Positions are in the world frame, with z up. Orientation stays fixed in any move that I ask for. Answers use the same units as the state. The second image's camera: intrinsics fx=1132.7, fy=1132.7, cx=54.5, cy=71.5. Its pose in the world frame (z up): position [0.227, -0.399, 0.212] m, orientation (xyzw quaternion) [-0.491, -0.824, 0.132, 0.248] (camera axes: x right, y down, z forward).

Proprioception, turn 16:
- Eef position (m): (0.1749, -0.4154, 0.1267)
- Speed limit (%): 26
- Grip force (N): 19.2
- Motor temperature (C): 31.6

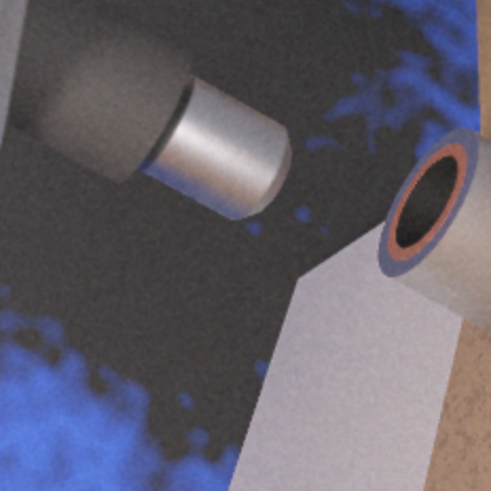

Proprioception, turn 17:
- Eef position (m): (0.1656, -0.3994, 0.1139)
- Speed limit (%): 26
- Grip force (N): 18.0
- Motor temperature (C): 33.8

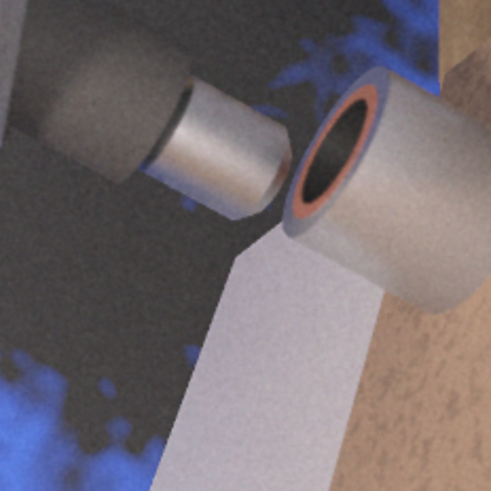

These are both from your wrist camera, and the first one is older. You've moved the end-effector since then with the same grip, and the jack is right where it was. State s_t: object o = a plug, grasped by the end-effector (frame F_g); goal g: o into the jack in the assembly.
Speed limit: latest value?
26%
